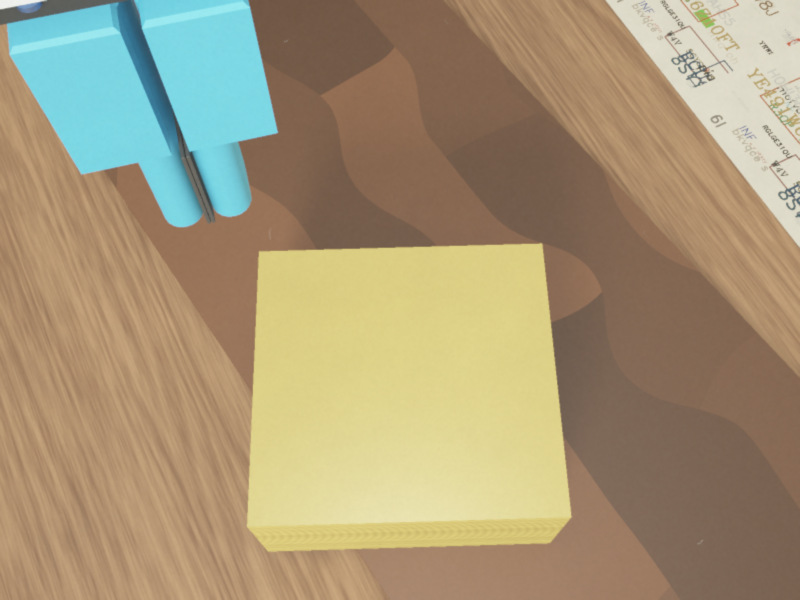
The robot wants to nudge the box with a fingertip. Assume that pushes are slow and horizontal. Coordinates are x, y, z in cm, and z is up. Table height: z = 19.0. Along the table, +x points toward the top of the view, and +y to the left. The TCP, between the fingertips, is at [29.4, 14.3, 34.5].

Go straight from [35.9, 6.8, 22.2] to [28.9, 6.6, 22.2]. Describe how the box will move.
It slides, and turns clockwise by about 15° (seen from above).
